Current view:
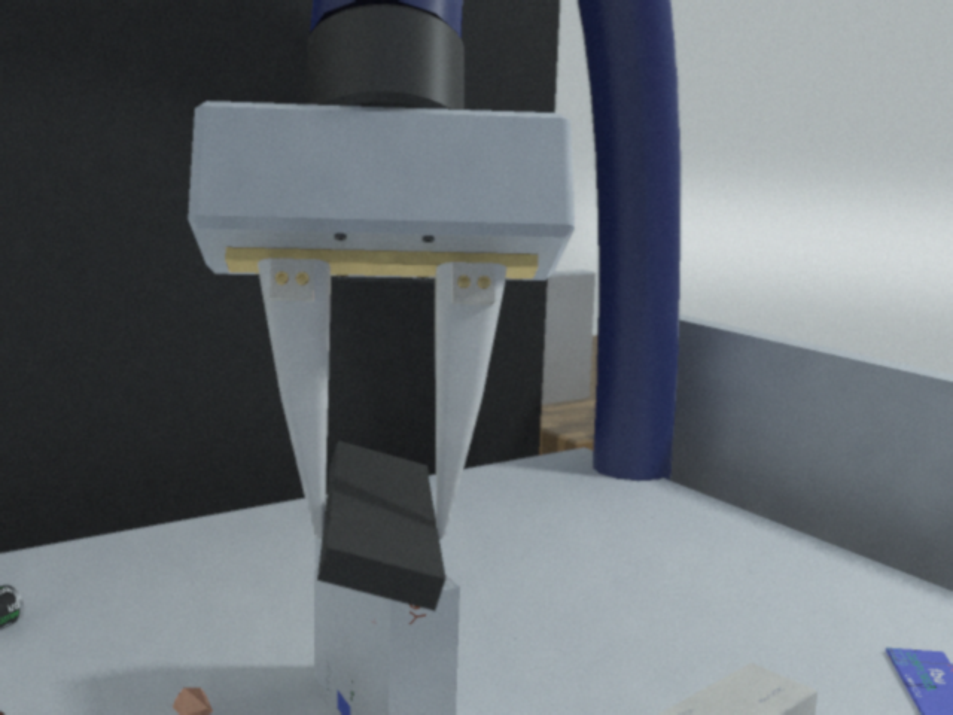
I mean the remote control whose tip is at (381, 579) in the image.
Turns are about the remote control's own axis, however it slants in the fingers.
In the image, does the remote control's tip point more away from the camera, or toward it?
toward

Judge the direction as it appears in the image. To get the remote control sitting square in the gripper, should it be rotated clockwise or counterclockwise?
counterclockwise

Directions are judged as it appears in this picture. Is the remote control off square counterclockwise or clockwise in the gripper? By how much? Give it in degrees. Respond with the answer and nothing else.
clockwise, 16°

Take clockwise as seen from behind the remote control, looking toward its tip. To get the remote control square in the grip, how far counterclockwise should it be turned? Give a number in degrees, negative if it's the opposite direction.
-16

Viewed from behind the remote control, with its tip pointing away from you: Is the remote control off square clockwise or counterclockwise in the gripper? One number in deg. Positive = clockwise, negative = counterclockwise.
-16
